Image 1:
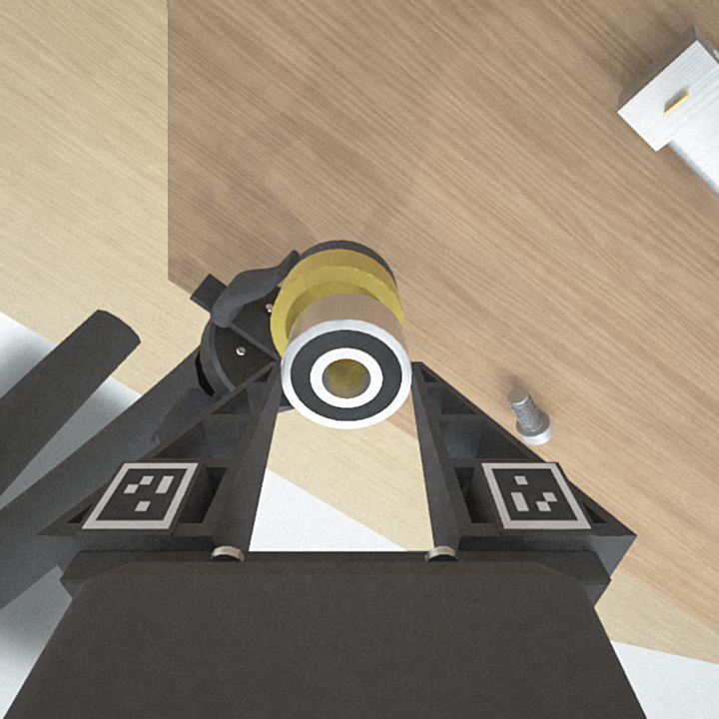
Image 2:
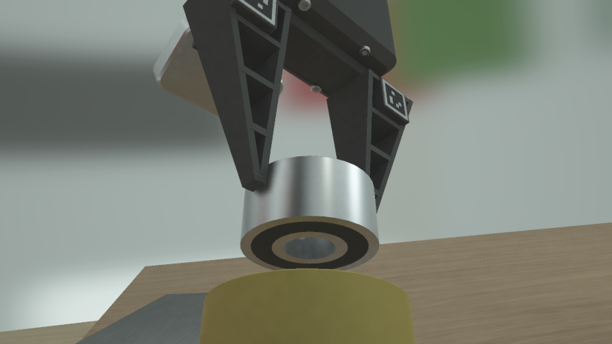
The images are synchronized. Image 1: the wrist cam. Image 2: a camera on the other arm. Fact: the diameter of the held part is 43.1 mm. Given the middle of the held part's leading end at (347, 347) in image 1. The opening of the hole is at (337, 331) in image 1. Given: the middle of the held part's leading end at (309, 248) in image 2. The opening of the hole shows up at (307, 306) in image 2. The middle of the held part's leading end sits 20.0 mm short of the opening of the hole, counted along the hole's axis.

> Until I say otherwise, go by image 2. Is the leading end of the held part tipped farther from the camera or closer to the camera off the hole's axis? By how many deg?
0°
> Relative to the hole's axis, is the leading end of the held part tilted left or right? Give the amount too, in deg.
0°
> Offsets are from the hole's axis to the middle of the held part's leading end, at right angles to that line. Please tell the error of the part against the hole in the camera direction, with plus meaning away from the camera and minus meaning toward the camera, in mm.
+6.0 mm
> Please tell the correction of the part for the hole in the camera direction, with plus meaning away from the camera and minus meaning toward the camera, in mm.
-6.0 mm
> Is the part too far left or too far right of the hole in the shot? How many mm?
Right, 0.8 mm
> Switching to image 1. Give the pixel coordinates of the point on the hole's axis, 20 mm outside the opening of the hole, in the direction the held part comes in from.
(335, 356)
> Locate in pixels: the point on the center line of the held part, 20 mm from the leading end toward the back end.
(346, 378)
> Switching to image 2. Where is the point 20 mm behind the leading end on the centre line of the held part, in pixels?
(309, 193)
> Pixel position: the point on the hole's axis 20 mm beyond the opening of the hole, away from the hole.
(307, 240)
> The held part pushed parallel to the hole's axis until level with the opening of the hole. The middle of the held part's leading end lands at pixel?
(309, 313)
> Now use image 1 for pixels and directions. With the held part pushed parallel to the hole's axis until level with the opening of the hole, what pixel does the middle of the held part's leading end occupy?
(348, 323)
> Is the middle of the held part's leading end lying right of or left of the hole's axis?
right
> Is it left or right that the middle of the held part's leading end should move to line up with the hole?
left
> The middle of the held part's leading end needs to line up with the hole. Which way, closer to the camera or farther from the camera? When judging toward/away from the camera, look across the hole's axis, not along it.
farther
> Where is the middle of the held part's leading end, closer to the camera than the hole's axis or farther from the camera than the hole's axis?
closer
